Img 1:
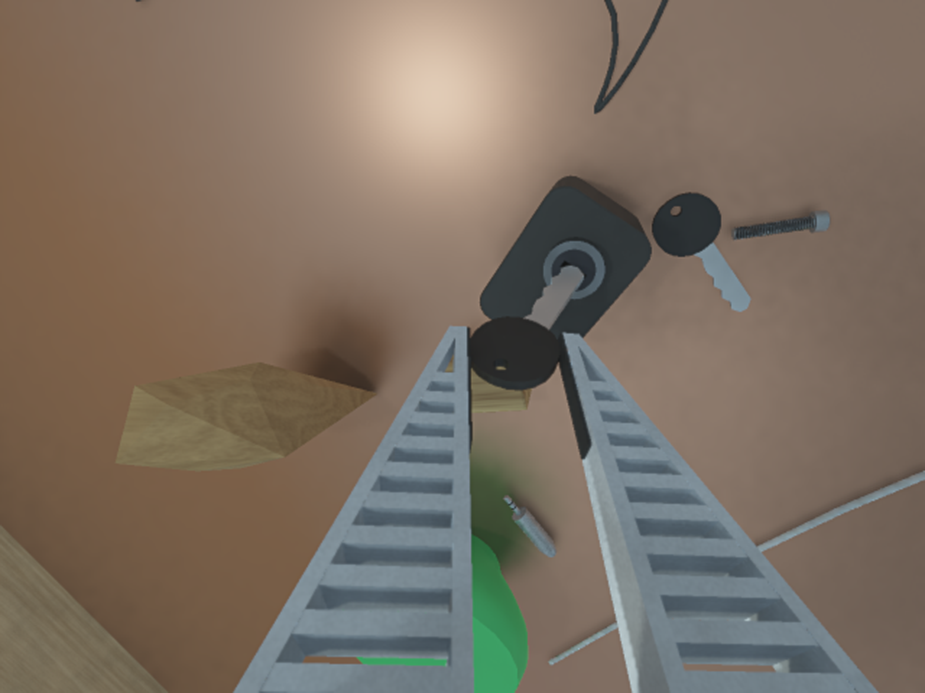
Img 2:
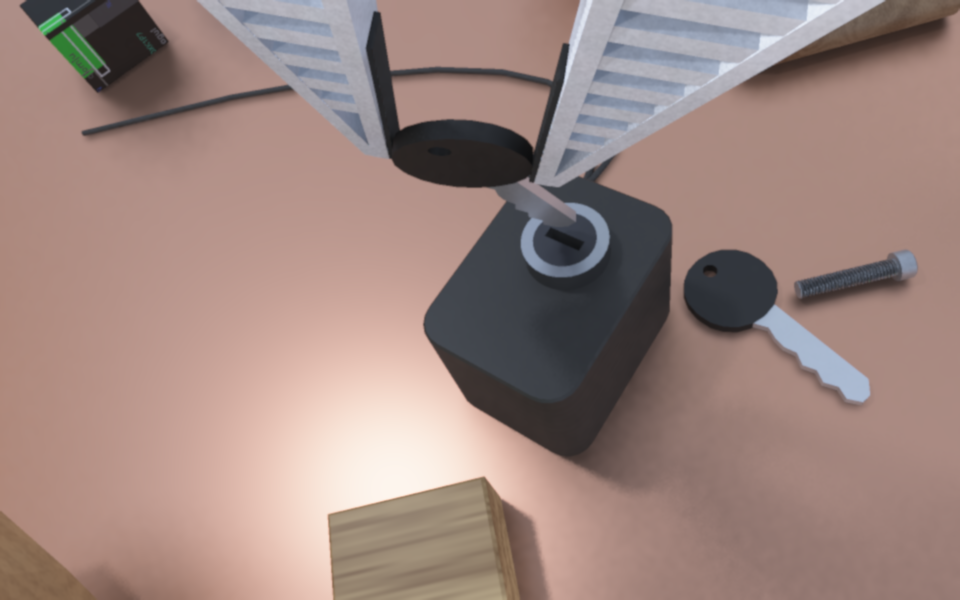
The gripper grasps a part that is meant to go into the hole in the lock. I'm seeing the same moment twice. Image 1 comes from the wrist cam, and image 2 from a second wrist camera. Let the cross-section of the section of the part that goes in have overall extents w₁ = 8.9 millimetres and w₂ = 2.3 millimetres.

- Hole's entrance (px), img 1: [573, 270]
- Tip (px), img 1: [573, 269]
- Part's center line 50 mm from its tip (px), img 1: [502, 365]
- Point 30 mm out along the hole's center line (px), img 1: [568, 300]
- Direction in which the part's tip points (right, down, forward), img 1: [0.52, -0.61, 0.59]
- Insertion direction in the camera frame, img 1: [0.26, -0.43, 0.87]
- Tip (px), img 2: [562, 221]
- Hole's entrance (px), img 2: [564, 238]
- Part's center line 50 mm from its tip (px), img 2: [444, 144]
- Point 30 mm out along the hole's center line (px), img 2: [547, 155]
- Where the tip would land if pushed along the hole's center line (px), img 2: [565, 232]
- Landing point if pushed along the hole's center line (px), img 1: [574, 265]

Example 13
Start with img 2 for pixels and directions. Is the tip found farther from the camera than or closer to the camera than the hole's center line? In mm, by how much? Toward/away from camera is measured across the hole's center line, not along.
Farther, 2 mm

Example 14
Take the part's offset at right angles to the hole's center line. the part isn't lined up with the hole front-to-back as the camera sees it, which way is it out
back, away from the camera

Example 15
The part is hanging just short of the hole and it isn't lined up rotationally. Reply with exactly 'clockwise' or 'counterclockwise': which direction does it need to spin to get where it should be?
clockwise

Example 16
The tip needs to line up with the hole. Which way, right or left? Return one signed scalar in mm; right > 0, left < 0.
0

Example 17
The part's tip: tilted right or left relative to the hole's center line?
Right

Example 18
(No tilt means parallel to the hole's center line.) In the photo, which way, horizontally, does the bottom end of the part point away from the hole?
Right

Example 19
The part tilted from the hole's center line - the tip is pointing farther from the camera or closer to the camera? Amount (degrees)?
Farther, 14 degrees

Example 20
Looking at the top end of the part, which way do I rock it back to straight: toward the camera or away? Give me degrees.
Away from the camera, 14°

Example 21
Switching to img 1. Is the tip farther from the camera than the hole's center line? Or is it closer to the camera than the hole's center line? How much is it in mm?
Closer, 2 mm
